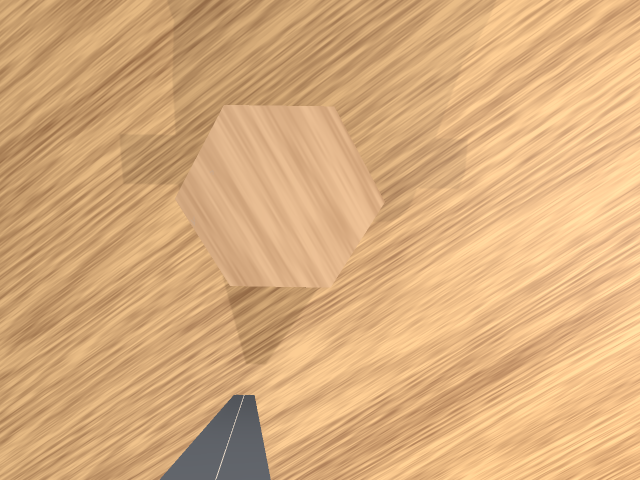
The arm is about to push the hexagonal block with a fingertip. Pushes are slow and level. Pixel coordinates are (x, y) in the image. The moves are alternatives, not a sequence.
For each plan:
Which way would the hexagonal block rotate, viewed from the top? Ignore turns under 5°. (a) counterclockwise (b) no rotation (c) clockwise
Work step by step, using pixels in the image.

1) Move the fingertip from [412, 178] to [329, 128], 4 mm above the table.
Center of mass: [285, 190]
Looking along the push, its line passes 22 mm right of the center of mass.
Pushing on the right turns it counterclockwise.
Answer: a

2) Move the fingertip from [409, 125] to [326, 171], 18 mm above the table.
Center of mass: [285, 190]
Looking along the push, its line passes 1 mm left of the center of mass.
That leaves almost no lever to turn it.
Answer: b
